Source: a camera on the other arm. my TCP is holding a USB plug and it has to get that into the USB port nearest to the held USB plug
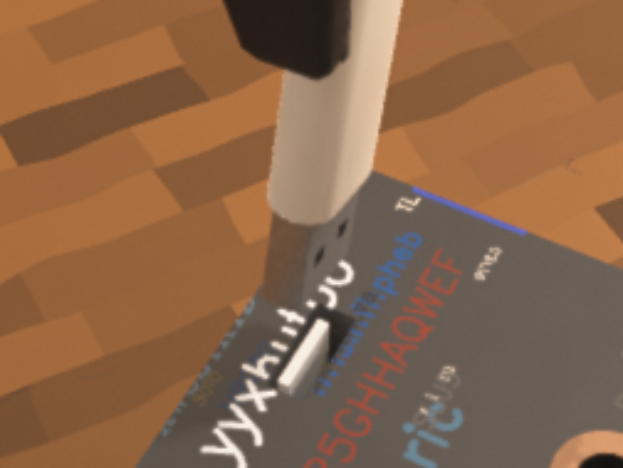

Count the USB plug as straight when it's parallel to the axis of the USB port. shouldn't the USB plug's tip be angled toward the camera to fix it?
no

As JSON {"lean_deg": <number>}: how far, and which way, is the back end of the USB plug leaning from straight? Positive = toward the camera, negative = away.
{"lean_deg": -11}

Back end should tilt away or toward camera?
toward

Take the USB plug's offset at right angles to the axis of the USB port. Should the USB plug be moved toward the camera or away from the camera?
toward the camera

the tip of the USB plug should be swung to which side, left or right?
right

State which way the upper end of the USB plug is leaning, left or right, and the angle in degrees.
Right, 6 degrees

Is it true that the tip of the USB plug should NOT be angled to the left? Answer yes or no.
yes

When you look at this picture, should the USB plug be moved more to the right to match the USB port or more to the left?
right

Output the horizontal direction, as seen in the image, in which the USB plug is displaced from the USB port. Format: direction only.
left
